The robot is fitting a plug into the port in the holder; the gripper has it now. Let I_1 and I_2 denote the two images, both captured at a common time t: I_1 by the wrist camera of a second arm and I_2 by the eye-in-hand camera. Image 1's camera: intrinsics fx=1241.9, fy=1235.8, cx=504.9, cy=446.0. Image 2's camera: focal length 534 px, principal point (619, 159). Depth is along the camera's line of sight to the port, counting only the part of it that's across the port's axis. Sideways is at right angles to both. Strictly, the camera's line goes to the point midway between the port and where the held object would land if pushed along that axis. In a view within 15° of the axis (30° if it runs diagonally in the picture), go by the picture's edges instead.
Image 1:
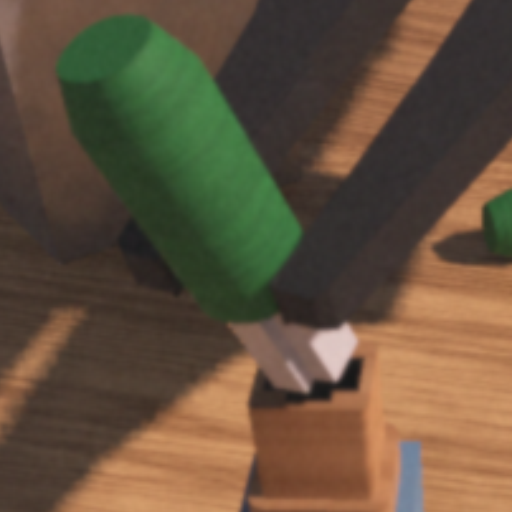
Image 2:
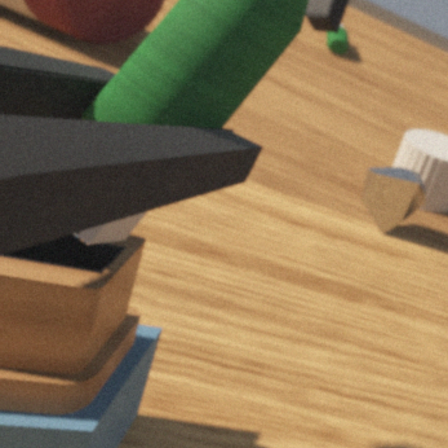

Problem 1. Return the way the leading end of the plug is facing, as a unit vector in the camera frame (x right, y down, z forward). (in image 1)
[0.29, 0.56, 0.78]
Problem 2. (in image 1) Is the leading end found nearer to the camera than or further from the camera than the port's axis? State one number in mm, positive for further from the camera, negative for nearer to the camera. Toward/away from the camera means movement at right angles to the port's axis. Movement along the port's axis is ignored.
-1.9
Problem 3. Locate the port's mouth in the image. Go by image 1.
(314, 373)
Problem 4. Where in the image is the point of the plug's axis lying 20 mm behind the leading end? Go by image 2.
(160, 117)
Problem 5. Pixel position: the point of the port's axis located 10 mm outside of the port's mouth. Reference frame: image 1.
(306, 311)
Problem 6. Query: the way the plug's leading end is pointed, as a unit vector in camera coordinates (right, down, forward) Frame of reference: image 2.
[-0.58, 0.81, -0.10]
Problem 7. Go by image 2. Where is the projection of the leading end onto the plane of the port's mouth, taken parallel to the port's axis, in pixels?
(69, 244)
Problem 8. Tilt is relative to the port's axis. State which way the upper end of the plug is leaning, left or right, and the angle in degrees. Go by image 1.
Left, 19 degrees
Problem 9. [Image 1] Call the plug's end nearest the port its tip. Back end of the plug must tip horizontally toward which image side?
Right
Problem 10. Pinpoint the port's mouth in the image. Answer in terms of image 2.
(62, 250)
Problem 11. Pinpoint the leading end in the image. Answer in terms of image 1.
(310, 357)
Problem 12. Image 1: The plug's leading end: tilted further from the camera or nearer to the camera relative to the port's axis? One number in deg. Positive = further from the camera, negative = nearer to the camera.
10
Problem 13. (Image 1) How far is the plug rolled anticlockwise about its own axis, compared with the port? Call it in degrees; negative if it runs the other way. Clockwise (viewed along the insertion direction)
-23
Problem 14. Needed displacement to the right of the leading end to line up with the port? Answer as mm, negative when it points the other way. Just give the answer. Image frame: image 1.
0.3
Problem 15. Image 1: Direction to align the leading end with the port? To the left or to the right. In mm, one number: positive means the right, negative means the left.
0.3
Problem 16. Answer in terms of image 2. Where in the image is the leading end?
(74, 221)
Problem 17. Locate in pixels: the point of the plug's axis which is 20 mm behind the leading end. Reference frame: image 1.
(240, 252)
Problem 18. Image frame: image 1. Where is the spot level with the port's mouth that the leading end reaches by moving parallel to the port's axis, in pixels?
(313, 382)
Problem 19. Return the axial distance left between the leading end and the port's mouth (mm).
4.1 mm
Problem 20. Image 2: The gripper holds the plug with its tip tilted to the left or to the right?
The tip is tilted to the left.
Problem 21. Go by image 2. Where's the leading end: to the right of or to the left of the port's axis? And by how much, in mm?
right, 0.5 mm
